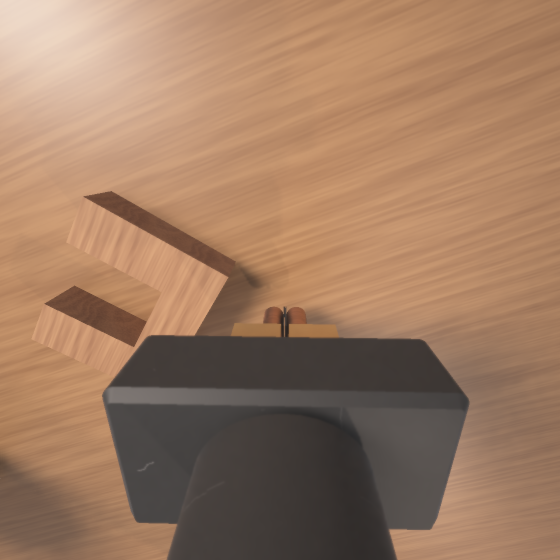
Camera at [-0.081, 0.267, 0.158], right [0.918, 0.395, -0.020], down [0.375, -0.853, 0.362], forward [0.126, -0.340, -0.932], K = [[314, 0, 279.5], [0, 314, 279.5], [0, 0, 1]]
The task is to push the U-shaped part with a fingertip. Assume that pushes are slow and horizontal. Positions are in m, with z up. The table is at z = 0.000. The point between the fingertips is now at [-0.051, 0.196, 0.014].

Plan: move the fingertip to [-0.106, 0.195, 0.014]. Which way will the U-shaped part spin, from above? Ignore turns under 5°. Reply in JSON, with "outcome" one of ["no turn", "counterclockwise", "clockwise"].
{"outcome": "counterclockwise"}

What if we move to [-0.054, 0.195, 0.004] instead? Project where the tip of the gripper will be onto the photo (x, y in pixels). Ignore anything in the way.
[278, 308]
